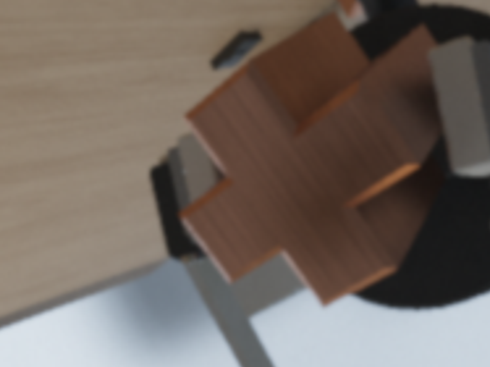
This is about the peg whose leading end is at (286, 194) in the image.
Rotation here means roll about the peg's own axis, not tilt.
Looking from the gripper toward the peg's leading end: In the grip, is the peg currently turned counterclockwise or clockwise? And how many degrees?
Clockwise, 18 deg
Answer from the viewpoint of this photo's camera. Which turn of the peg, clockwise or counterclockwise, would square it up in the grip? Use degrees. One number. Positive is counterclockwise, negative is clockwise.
-18
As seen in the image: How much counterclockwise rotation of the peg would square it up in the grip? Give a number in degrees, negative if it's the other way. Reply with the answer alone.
-18
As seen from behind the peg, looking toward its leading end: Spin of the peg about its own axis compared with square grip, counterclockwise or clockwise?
Clockwise
